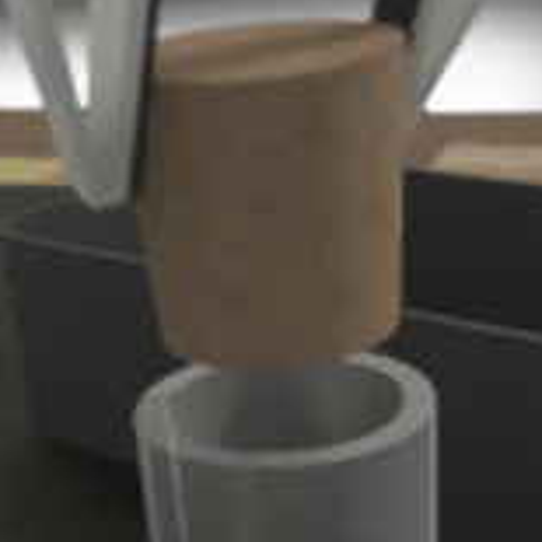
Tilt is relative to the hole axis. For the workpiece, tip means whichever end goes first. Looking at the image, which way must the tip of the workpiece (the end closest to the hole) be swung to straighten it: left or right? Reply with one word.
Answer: left

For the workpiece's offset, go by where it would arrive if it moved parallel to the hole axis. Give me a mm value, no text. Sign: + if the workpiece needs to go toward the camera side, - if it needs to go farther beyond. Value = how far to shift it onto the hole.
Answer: -4.2

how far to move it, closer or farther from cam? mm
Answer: farther, 4.2 mm
